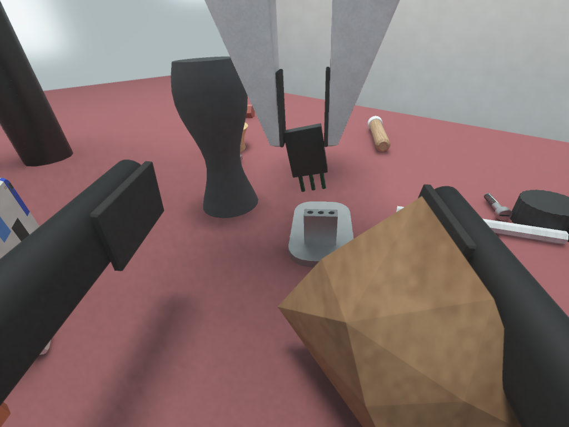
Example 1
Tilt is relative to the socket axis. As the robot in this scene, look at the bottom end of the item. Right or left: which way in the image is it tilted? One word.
right
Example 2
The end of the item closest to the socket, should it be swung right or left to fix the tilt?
It should be swung left.
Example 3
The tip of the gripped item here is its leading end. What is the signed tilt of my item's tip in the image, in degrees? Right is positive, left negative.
10°
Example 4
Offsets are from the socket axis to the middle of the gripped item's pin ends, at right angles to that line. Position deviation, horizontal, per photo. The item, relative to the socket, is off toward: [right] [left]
Left
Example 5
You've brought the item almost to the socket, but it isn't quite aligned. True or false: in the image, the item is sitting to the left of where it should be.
True
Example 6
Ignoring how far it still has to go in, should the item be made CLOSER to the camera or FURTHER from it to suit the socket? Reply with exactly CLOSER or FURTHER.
CLOSER
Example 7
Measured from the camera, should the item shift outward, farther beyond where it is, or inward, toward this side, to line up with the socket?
Inward
